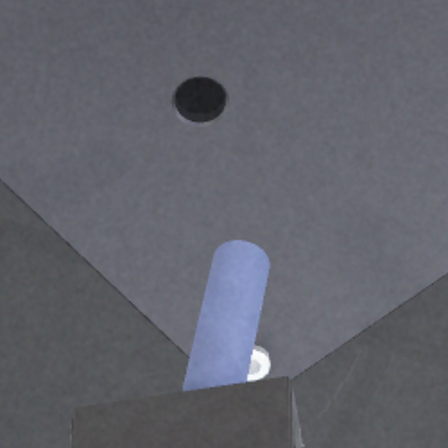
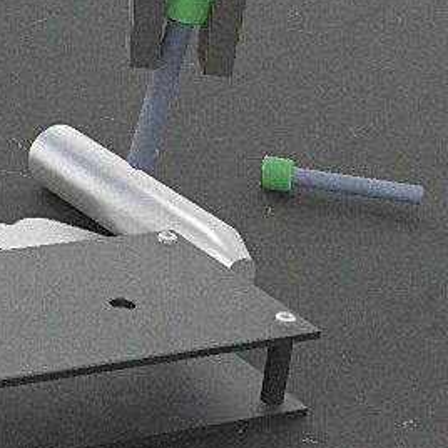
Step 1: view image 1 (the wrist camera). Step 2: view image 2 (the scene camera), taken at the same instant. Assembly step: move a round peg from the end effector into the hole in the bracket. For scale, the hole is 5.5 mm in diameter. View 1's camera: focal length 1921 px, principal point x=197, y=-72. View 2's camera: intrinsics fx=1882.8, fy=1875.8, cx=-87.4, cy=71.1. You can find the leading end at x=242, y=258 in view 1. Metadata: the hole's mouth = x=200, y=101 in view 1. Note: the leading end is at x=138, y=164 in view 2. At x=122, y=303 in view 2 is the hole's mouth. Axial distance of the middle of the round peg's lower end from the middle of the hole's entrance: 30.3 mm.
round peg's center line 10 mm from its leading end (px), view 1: x=225, y=336
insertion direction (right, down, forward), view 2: [-0.09, 0.95, 0.30]
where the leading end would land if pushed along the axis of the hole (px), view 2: x=121, y=295
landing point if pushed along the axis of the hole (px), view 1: x=235, y=94

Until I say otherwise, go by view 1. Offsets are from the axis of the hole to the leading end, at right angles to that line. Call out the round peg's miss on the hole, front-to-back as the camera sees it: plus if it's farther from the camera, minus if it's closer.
-0.8 mm

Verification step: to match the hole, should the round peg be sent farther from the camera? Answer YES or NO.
YES

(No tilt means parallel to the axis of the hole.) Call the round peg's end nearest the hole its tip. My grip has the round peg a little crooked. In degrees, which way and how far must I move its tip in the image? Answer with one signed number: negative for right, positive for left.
10°
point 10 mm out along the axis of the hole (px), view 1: x=200, y=151
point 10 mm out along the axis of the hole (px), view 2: x=128, y=260

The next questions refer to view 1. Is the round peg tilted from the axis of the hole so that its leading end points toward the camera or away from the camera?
toward
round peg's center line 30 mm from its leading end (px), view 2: x=174, y=42

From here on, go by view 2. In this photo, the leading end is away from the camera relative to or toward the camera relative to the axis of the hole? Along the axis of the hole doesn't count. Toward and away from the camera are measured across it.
away

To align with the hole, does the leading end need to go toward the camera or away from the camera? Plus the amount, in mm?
toward, 3.8 mm
